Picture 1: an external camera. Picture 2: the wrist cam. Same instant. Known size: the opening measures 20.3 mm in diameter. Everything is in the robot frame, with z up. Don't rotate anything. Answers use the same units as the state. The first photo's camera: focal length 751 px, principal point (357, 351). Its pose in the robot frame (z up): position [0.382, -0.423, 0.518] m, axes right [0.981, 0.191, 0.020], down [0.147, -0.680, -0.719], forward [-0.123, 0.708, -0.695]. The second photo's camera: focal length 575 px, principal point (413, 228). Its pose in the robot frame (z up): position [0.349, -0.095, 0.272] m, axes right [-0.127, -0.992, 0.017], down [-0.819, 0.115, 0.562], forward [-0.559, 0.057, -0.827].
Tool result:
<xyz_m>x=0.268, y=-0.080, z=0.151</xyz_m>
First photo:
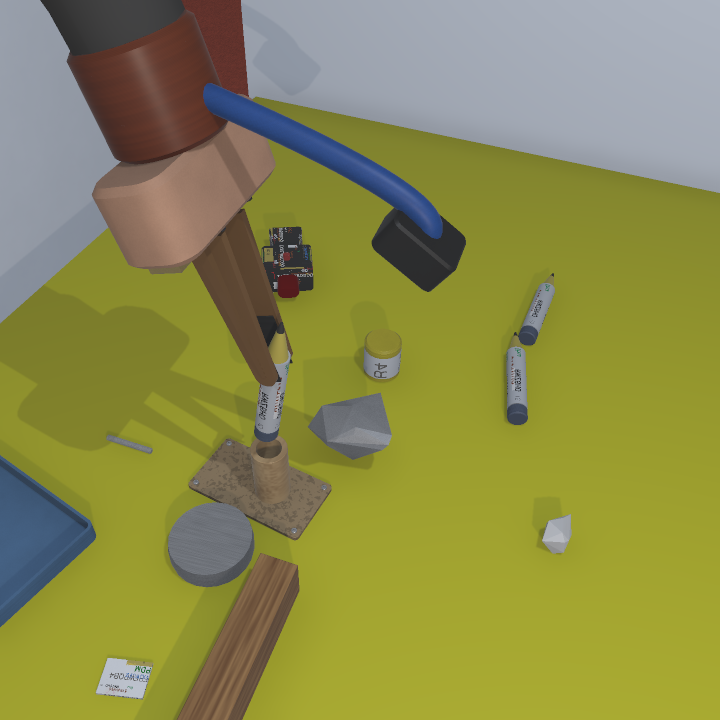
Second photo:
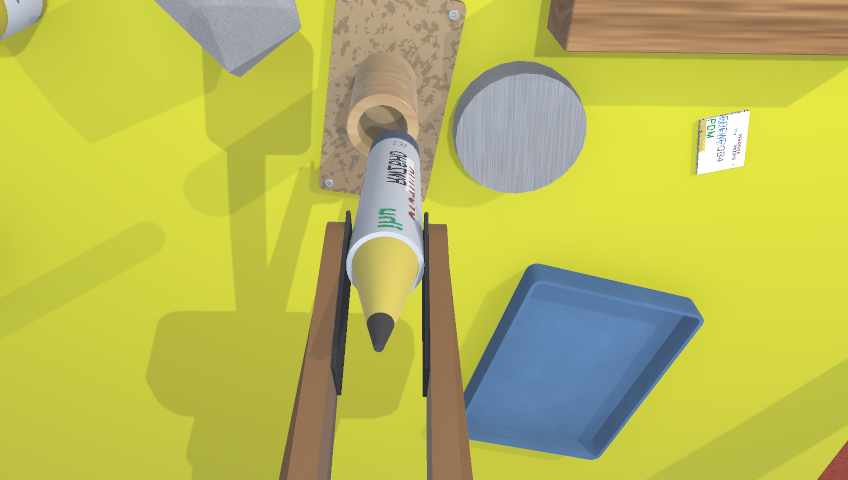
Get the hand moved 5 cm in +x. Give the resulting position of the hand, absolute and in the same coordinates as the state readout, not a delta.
x=0.318, y=-0.080, z=0.151
